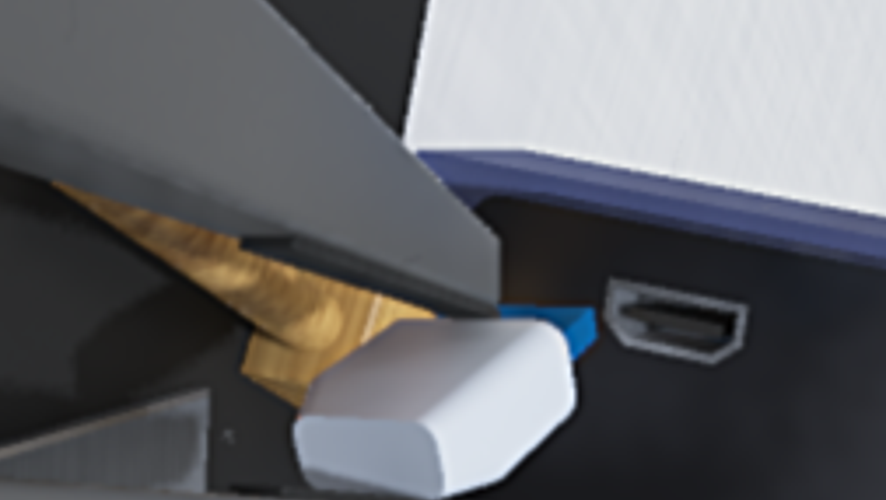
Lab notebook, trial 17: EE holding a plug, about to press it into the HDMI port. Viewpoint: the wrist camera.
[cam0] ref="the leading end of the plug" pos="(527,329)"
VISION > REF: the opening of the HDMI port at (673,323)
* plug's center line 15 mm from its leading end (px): (449,392)
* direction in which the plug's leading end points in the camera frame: [0.37, -0.47, 0.80]
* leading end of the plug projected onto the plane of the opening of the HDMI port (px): (678,294)
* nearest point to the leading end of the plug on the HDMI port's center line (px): (520,363)
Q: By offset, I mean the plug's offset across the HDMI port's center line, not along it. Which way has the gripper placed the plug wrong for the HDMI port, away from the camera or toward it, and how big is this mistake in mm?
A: Toward the camera, 1.5 mm.
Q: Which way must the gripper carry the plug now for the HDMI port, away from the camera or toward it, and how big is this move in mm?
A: Away from the camera, 1.5 mm.
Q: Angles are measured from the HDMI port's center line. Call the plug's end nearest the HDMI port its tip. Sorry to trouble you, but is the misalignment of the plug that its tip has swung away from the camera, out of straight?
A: No
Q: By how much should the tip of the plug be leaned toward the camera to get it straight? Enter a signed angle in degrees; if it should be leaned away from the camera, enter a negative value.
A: -7°
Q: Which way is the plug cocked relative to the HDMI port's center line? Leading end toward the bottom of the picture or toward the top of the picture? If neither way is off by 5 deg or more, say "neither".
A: up
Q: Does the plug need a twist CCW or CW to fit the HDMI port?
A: It needs an 11° twist CW.
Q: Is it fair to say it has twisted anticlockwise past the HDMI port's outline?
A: Yes
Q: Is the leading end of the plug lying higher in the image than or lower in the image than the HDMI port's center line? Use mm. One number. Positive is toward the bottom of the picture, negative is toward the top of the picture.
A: -2.9
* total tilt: 16 deg
